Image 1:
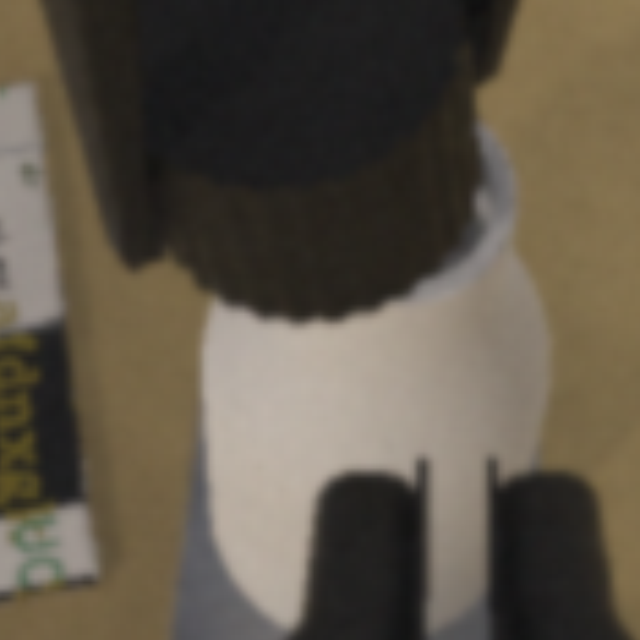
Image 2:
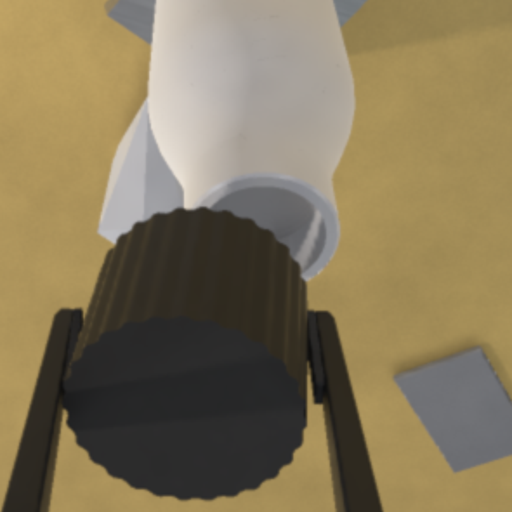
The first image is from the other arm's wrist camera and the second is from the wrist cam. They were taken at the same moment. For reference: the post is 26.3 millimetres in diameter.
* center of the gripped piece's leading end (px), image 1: [317, 176]
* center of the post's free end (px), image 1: [393, 191]
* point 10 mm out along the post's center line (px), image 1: [397, 145]
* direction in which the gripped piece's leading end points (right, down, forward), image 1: [0.08, 0.52, 0.85]
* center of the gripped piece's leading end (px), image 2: [202, 295]
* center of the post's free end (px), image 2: [261, 237]
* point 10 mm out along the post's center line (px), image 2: [264, 278]
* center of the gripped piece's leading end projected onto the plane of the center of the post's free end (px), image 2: [202, 239]
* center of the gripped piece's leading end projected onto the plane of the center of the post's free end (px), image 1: [315, 239]

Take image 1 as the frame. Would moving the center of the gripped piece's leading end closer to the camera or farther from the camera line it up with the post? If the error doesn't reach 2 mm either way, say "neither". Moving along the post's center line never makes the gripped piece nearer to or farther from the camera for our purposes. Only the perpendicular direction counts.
farther

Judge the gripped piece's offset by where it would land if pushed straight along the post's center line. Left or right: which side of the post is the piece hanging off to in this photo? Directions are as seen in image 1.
left

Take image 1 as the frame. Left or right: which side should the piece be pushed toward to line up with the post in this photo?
right

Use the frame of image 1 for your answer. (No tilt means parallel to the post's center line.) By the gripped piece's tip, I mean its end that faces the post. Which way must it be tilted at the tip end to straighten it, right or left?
left

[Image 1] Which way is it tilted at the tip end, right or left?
right
